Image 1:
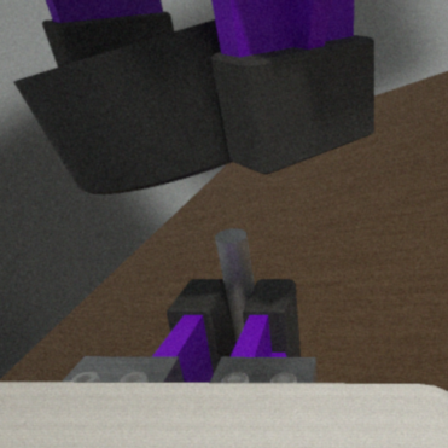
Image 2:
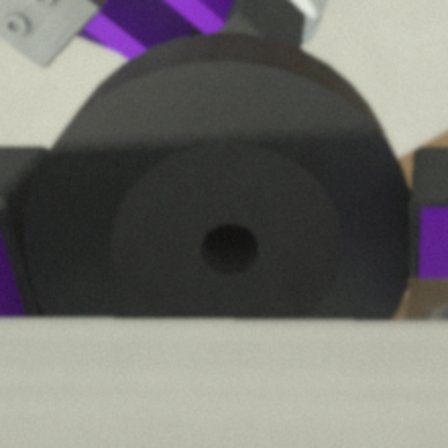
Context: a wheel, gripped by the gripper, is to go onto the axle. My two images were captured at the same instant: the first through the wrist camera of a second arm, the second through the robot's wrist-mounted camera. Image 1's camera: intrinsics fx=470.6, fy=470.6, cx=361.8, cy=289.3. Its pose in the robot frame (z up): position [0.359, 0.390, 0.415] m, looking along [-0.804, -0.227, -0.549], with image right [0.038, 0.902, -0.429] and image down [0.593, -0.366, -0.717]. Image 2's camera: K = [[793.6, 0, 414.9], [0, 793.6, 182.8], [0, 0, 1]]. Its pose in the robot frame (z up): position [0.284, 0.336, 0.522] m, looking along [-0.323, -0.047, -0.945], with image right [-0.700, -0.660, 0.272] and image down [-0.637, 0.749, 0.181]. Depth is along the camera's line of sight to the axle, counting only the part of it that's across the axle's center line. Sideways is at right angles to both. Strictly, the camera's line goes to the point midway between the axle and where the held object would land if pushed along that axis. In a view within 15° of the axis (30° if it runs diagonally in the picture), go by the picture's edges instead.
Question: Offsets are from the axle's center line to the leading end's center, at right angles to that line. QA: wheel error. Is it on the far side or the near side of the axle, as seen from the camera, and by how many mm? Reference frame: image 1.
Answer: Far side, 5 mm
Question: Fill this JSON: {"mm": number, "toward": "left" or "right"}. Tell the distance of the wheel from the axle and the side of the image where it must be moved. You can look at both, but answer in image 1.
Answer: {"mm": 1, "toward": "right"}
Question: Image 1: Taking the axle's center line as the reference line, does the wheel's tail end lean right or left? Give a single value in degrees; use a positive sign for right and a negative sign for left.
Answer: -13
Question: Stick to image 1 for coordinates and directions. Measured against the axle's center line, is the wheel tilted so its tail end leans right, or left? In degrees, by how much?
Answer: left, 13°
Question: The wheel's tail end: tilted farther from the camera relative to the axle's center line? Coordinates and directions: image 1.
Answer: yes
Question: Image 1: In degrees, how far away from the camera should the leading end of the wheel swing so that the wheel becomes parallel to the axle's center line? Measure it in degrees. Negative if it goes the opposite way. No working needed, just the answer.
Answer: 7
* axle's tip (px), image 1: [230, 235]
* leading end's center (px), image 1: [206, 140]
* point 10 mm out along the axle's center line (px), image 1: [223, 193]
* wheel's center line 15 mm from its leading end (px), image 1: [173, 62]
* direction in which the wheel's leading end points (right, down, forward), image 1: [0.25, 0.81, 0.53]
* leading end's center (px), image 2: [233, 195]
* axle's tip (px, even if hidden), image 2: [230, 131]
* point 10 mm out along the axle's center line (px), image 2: [216, 157]
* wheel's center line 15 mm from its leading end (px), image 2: [231, 235]
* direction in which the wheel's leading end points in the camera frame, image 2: [-0.18, -0.36, 0.91]
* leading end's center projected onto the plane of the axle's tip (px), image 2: [258, 138]
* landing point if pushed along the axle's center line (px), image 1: [223, 226]
